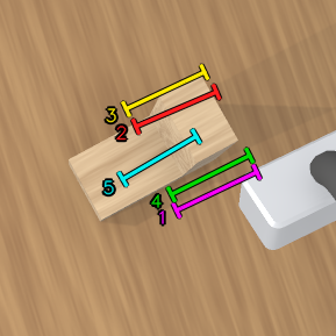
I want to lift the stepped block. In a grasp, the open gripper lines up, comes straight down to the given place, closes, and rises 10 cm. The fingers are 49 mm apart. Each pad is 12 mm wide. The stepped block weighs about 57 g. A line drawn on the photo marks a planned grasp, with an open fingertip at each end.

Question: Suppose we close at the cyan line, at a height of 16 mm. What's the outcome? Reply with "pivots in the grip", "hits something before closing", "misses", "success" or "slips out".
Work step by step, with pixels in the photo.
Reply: Open fingertips: [122, 179] and [196, 136]
Way in: a finger hits the stepped block at [206, 109].
Answer: hits something before closing
